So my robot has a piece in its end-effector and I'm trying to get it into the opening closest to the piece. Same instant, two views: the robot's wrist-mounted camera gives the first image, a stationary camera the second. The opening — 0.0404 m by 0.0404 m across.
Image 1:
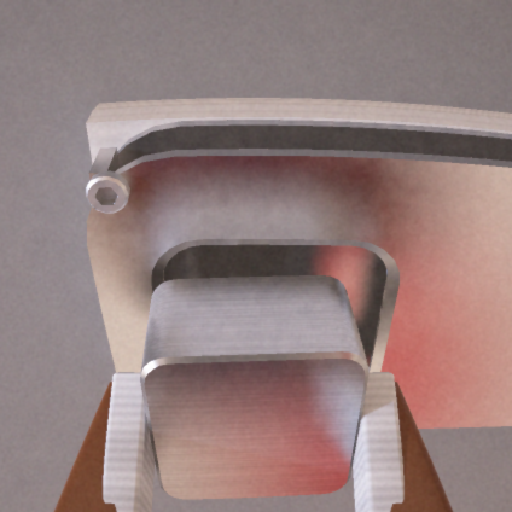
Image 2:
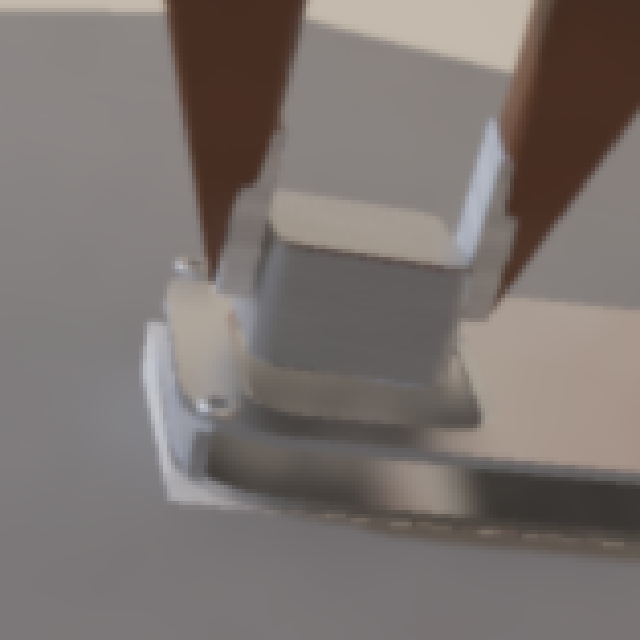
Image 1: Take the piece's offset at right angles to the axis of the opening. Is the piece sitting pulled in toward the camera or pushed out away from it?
Pushed out away from the camera, 0.9 mm.
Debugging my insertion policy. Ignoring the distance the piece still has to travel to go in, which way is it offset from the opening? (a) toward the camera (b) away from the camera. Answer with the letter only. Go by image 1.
b
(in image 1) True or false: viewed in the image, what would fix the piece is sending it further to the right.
True
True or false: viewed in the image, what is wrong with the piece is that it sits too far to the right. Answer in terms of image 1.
False
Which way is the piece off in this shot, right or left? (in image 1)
It's off to the left.
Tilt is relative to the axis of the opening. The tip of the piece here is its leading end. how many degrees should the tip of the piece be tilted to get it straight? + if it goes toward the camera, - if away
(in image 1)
+6°
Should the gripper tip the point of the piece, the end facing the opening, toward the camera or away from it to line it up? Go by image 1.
Toward the camera
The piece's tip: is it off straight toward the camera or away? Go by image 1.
Away, by 6°.
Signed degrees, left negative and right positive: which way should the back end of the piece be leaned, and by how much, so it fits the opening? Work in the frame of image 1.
-3°
